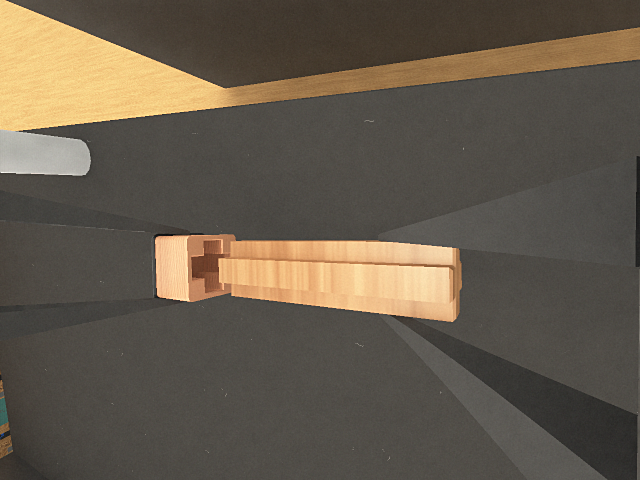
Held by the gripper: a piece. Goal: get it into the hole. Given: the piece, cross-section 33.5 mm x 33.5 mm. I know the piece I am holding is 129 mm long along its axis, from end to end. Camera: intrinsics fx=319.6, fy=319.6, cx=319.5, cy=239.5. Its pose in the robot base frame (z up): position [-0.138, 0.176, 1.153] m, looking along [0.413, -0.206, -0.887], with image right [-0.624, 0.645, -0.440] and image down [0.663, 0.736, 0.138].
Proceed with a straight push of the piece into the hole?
Yes. It's lined up and straight, so slide it straight in.

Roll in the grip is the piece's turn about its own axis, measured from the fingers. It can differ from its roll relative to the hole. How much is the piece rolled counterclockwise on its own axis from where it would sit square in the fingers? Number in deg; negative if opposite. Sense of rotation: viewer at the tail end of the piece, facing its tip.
0

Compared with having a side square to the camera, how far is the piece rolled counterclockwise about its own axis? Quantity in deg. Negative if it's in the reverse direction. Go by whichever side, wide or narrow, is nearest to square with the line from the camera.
9

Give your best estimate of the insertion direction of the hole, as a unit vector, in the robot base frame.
[0.75, -0.66, -0.06]

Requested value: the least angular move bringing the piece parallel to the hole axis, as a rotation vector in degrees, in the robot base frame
[0, 0, 0]

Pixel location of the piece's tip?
x=237, y=267

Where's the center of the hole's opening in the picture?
x=214, y=265

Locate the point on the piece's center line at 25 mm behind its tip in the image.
x=269, y=269

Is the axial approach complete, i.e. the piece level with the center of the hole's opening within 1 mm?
No

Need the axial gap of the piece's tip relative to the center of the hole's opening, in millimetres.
21 mm

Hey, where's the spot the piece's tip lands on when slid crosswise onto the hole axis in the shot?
x=237, y=267

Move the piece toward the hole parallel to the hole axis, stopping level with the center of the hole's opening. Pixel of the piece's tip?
x=214, y=265

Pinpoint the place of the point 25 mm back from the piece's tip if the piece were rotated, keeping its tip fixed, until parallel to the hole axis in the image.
x=269, y=269
